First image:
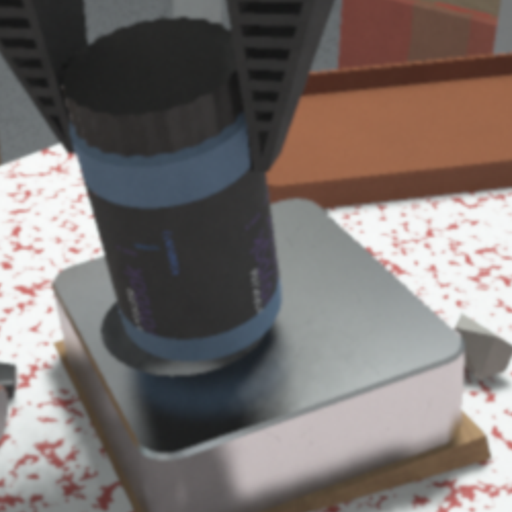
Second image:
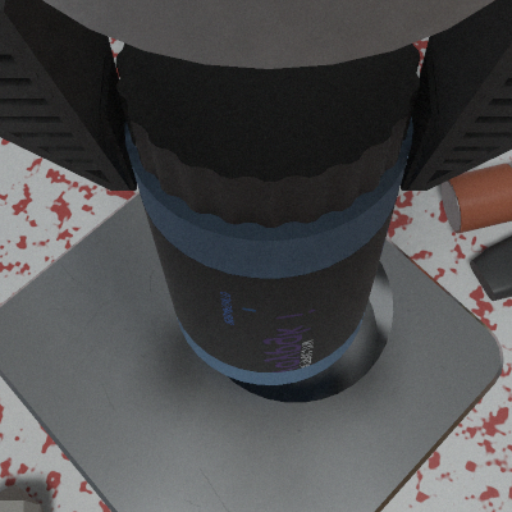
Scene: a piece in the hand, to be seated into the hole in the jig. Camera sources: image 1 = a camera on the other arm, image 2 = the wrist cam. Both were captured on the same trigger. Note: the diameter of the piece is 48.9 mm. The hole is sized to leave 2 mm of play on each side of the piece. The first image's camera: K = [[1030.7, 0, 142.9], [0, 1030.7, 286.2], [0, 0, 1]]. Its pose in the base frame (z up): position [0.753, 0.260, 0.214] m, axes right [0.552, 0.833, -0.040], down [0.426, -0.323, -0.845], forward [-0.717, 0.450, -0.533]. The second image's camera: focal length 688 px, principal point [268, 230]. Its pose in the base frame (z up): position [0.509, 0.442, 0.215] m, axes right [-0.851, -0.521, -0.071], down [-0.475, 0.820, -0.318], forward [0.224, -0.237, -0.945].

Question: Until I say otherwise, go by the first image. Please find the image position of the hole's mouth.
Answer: [184, 320]
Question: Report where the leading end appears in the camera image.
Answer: [202, 307]
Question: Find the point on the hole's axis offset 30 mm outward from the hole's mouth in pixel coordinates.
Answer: [173, 238]
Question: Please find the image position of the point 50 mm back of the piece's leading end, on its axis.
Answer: [174, 174]
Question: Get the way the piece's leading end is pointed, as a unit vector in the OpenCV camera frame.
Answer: [0.19, 0.73, 0.66]
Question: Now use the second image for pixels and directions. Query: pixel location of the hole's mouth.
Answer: [294, 302]
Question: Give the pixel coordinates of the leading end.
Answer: [270, 295]
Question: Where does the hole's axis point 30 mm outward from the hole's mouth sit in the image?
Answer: [298, 264]
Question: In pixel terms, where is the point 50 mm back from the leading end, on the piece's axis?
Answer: [269, 186]
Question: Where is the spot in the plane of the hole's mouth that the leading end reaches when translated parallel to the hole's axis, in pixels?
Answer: [270, 302]
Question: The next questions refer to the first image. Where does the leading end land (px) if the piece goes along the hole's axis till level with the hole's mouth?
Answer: [204, 323]
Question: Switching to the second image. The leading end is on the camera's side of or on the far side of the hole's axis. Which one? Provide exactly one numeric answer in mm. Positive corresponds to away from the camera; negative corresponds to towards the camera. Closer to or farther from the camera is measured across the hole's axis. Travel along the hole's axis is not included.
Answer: -1
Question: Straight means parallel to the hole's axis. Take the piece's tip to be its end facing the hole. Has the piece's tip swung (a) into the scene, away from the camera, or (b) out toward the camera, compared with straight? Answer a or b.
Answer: b
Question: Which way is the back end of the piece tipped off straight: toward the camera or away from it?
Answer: The back end is tipped away from the camera.
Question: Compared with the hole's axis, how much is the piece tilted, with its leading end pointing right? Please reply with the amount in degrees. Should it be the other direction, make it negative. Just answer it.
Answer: 1
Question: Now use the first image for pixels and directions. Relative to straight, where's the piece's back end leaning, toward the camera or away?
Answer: It's leaning toward the camera.
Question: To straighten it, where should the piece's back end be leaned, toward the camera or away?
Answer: It should be leaned away from the camera.
